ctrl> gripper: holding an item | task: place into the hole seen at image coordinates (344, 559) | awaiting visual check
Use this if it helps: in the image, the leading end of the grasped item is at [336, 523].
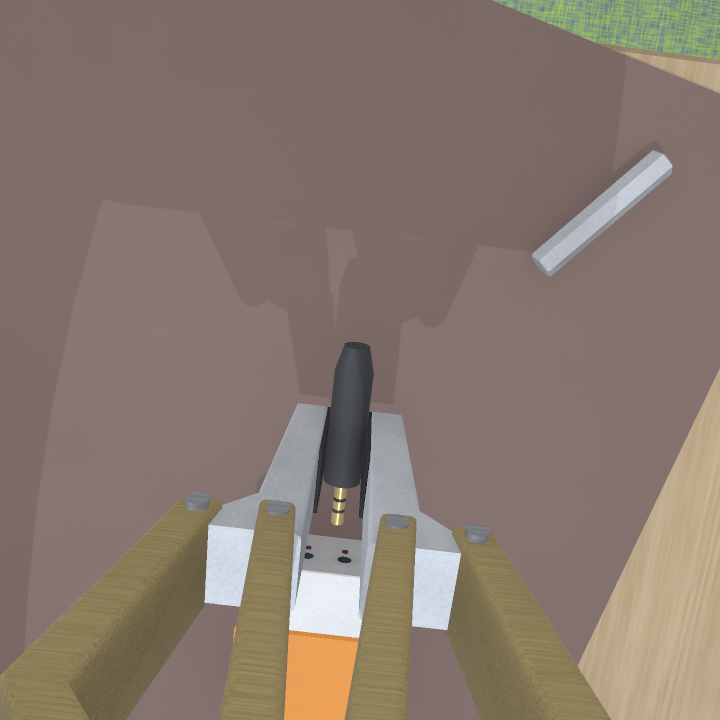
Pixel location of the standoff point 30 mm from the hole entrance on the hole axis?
[356, 462]
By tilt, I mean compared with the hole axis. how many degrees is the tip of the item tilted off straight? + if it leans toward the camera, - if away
-8°
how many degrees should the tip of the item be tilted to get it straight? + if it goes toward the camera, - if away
+8°
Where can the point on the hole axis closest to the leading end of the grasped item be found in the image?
[349, 518]
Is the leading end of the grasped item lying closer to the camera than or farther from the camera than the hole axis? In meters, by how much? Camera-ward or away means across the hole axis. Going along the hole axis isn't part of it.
0.0046 m closer
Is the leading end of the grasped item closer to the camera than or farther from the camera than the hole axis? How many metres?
0.0046 m closer
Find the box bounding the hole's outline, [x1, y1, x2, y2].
[337, 556, 351, 563]
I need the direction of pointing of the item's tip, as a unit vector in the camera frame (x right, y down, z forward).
[-0.11, 0.95, 0.30]
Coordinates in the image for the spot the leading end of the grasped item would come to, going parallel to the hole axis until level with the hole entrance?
[331, 565]
